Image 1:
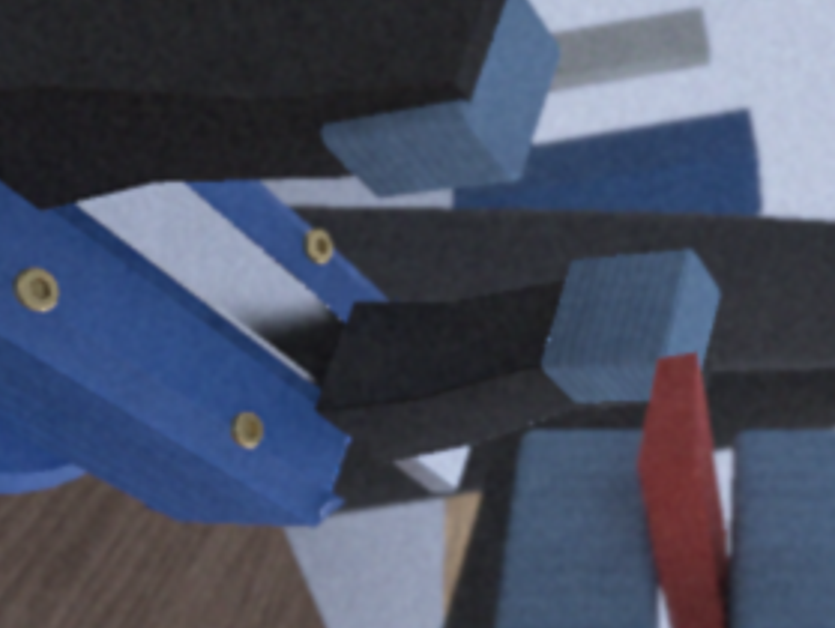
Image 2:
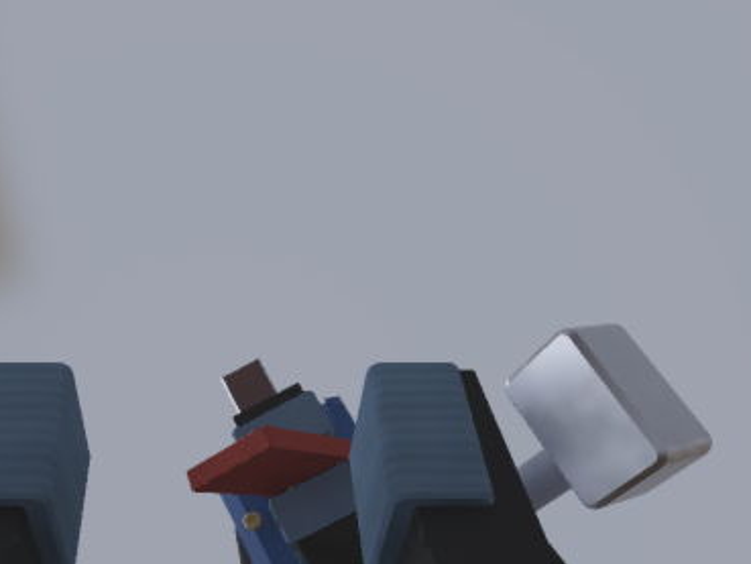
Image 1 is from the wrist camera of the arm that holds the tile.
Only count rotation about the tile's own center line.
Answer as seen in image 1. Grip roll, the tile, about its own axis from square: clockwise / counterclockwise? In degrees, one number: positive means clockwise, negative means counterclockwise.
-9.6
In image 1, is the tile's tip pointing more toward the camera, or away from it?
away
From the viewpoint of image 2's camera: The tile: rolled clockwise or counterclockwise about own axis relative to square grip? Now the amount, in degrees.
clockwise, 9.6 degrees
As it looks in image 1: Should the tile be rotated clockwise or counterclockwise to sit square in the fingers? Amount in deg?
clockwise, 9.6 degrees
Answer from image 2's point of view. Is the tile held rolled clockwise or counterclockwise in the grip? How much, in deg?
clockwise, 9.6 degrees
